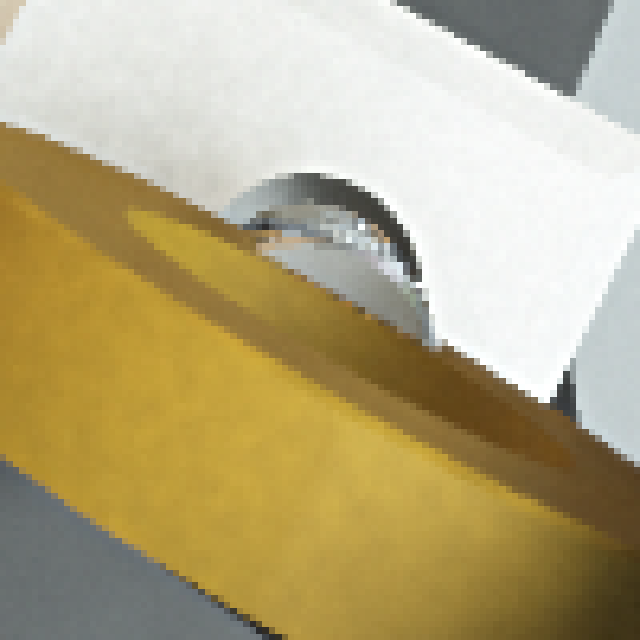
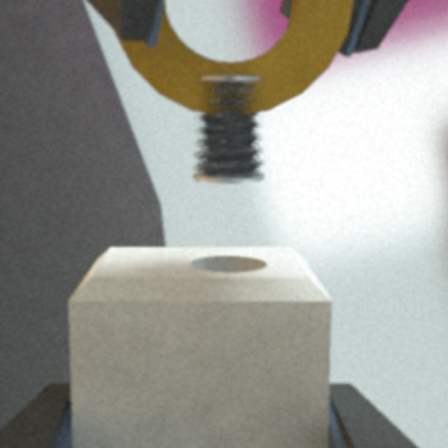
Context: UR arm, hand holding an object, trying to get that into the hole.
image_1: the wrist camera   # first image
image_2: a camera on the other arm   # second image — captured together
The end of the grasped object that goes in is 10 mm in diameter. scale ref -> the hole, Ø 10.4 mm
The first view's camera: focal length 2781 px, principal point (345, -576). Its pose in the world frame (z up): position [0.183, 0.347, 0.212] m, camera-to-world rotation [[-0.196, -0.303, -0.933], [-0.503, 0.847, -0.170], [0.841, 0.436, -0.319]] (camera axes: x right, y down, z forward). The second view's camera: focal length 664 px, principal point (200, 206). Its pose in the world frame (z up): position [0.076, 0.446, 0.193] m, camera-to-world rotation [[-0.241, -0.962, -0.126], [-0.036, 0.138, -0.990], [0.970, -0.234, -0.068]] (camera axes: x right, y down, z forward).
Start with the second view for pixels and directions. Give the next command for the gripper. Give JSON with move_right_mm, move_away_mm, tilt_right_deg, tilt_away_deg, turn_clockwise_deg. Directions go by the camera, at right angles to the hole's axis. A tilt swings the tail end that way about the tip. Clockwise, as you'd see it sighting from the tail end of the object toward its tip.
{"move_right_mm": 0.0, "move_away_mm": 0.0, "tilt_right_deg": 0, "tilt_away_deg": 0, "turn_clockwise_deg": 0}
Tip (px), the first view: (306, 327)
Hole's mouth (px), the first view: (306, 294)
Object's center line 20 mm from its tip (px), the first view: (305, 405)
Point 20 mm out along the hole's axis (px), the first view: (305, 358)
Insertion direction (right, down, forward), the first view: [-0.01, 0.19, 0.98]
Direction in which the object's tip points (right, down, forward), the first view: [-0.01, 0.19, 0.98]
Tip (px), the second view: (229, 179)
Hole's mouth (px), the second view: (228, 263)
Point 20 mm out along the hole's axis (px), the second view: (229, 112)
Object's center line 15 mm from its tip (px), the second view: (229, 63)
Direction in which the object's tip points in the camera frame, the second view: [0.00, 0.99, 0.14]
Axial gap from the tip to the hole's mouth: 11.2 mm
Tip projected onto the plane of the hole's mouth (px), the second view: (228, 263)
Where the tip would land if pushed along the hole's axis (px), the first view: (306, 294)
